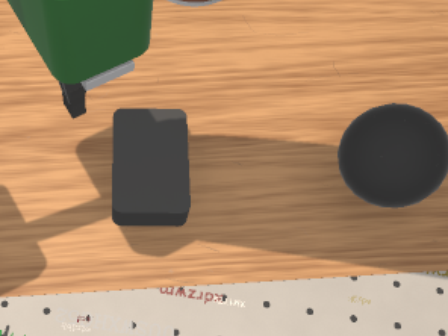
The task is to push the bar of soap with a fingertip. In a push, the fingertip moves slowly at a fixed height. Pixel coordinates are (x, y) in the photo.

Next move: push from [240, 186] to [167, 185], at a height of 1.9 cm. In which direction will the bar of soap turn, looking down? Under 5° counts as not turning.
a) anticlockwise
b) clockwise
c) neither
b

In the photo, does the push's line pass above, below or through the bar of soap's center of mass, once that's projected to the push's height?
Below it

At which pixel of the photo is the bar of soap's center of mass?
[149, 166]
